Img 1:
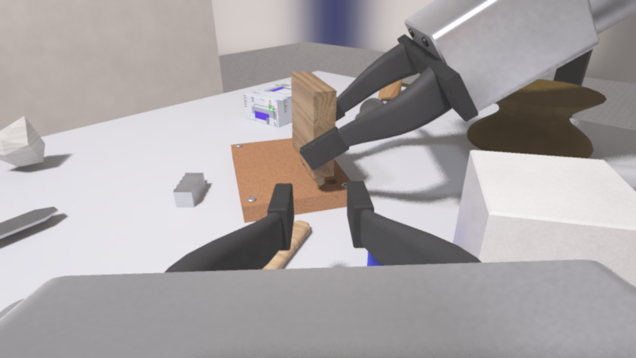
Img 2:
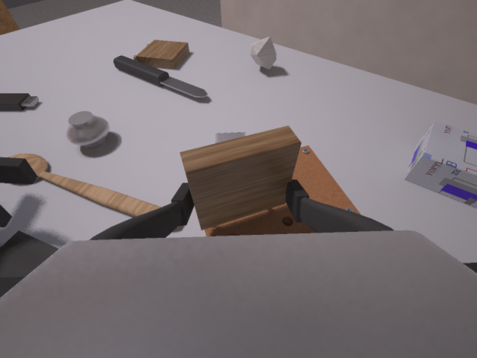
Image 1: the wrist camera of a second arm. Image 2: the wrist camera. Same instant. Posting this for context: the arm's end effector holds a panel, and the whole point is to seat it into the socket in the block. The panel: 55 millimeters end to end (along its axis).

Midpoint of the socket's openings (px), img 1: (323, 169)
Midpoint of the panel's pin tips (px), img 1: (311, 171)
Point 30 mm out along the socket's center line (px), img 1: (323, 124)
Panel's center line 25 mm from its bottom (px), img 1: (311, 131)
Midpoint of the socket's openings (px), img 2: (260, 229)
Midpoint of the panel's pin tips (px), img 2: (241, 214)
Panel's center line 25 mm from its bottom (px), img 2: (241, 189)
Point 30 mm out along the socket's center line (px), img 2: (263, 199)
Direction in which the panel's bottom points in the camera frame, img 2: [0.01, 0.62, 0.78]
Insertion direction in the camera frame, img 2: [0.02, 0.64, 0.77]
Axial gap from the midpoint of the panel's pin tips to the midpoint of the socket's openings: 5 mm
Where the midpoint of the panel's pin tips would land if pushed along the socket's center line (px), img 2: (241, 219)
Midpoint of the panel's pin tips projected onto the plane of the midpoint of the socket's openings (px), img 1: (311, 177)

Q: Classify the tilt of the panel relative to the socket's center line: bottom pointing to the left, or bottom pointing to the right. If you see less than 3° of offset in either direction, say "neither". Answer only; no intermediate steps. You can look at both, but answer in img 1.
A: neither

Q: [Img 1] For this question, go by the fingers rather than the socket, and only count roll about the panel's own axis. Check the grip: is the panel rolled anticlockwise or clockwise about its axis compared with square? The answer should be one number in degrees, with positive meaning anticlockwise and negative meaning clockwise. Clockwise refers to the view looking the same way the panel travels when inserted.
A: +18

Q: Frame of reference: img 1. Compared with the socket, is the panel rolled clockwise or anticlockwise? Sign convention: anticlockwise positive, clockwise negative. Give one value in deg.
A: +1

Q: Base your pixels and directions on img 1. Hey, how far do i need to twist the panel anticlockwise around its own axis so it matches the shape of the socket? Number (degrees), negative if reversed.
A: -1

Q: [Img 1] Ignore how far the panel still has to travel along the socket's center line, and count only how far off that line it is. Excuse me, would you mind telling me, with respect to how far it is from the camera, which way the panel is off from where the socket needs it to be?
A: Too near the camera

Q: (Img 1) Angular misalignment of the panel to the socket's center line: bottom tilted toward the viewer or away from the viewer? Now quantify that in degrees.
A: 1° toward

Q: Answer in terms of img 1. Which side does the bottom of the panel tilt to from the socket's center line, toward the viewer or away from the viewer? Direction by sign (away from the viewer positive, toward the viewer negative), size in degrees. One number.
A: -1

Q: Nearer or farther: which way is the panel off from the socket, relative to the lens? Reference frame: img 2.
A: Farther
